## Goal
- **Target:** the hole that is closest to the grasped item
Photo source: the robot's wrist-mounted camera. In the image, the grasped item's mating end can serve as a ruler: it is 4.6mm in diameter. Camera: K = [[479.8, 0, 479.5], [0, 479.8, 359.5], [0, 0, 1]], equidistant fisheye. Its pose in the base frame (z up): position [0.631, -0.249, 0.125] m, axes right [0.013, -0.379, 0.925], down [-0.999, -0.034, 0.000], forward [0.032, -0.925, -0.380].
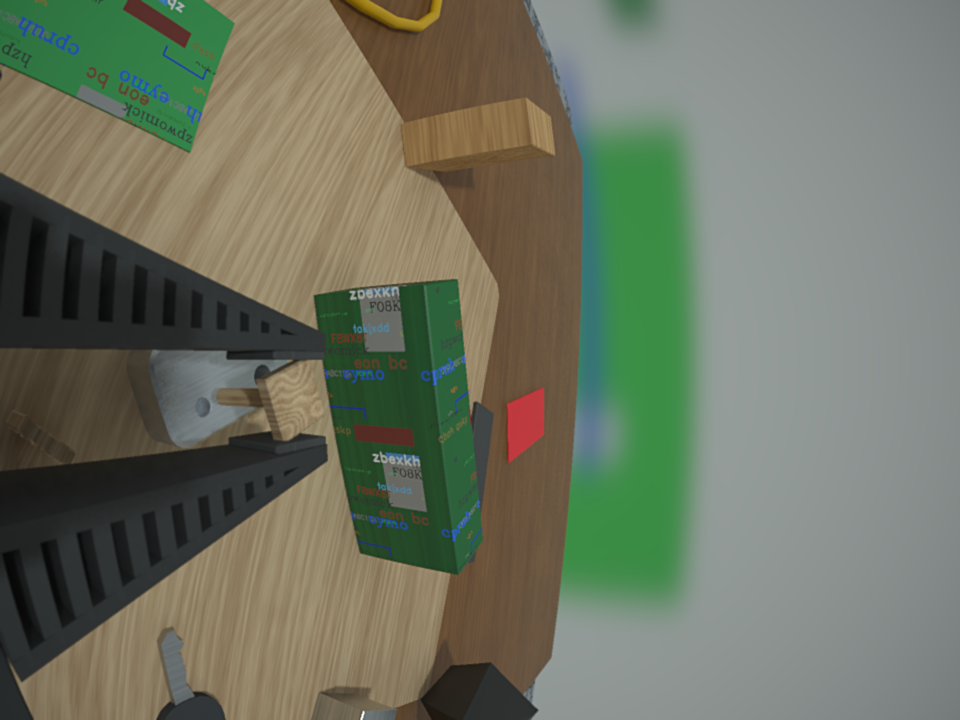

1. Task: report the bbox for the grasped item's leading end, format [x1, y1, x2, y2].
[215, 387, 229, 405]

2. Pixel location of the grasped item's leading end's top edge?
x=223, y=387

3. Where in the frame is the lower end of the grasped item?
x=222, y=396

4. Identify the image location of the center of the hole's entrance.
x=203, y=407

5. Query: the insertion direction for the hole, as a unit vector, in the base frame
[0.00, 0.00, -1.00]

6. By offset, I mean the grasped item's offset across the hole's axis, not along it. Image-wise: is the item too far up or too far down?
Too far up

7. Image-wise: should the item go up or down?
Down

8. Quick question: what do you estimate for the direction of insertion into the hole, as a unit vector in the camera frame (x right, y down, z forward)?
[-0.93, 0.00, 0.38]

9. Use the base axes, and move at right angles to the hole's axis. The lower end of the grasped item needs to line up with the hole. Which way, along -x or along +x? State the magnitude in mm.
-x, 3 mm

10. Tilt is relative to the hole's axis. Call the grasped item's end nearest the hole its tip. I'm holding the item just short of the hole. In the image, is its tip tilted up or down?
Down

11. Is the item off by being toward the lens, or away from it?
Away from the lens, 1 mm.

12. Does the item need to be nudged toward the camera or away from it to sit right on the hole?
Toward it

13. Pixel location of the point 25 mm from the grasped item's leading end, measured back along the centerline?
x=288, y=398

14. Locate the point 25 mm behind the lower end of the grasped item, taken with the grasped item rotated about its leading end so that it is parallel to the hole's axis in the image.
x=288, y=402

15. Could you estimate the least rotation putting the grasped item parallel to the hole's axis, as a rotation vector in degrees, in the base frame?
[0, -2, 0]

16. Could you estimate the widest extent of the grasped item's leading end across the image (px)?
18 px

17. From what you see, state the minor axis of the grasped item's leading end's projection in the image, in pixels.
13 px

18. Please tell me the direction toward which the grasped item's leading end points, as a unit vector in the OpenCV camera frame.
[-0.93, 0.03, 0.37]

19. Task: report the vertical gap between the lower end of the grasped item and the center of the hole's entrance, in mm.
7 mm

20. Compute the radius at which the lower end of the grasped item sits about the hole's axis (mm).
4 mm

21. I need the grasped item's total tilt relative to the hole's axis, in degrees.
1.8 deg
